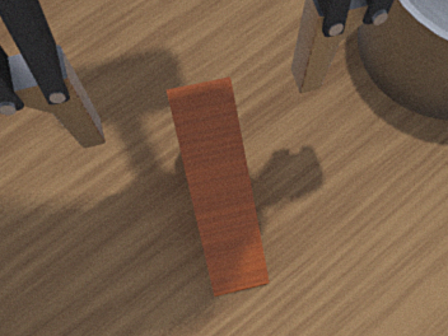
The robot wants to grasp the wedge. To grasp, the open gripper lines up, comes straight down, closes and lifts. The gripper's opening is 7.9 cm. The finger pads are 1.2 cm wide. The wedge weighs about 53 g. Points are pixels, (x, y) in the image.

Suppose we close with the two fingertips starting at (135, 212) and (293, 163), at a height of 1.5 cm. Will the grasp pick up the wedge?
Yes.
